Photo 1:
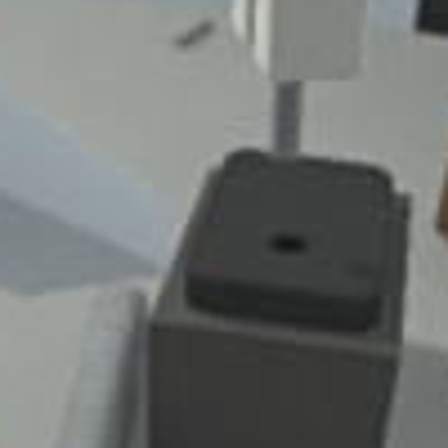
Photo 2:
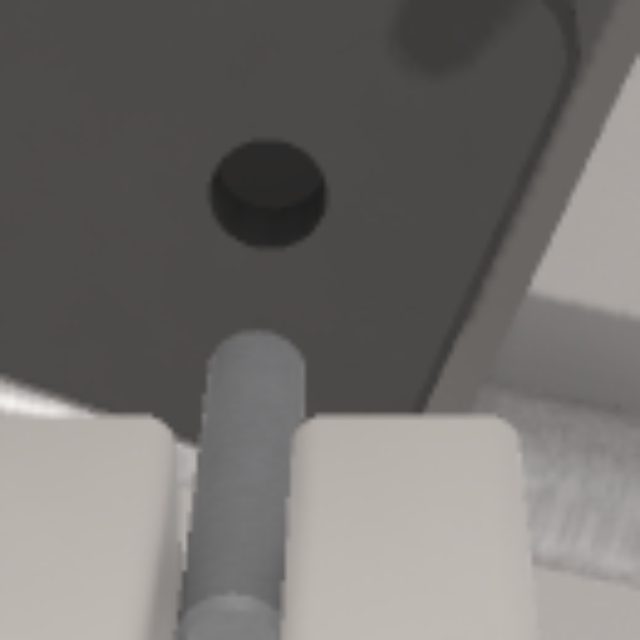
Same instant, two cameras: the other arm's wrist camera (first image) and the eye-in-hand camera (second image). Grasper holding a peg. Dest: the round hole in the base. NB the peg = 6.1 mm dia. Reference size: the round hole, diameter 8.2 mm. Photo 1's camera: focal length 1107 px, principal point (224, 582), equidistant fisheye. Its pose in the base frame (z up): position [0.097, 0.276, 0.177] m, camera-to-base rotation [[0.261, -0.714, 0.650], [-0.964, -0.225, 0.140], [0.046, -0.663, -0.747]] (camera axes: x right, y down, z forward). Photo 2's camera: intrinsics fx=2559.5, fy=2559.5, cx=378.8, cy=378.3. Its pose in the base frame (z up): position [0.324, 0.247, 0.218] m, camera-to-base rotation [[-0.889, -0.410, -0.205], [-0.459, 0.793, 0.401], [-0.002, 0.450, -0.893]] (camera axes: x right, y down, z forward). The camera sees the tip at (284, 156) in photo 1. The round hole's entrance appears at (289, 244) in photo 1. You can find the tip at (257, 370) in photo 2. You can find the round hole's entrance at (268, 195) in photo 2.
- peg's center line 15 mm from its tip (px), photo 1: (288, 89)
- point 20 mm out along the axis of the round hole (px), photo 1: (296, 161)
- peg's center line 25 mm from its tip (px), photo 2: (237, 592)
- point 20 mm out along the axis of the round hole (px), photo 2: (255, 319)
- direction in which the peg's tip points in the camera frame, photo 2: [0.00, -0.48, 0.88]
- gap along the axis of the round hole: 21.5 mm
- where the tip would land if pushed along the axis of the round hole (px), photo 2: (271, 231)
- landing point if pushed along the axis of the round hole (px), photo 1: (276, 245)
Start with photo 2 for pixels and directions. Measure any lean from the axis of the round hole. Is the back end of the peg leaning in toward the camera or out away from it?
away
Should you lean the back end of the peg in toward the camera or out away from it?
toward
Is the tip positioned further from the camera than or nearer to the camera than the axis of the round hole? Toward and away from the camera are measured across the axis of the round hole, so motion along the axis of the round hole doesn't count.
further
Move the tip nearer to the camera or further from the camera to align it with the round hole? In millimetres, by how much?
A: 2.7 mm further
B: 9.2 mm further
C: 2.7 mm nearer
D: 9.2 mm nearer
C
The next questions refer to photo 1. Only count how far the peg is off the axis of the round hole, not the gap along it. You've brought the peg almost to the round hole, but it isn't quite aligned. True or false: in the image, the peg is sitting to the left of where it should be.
True
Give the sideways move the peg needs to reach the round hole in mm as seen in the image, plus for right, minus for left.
+2.6 mm
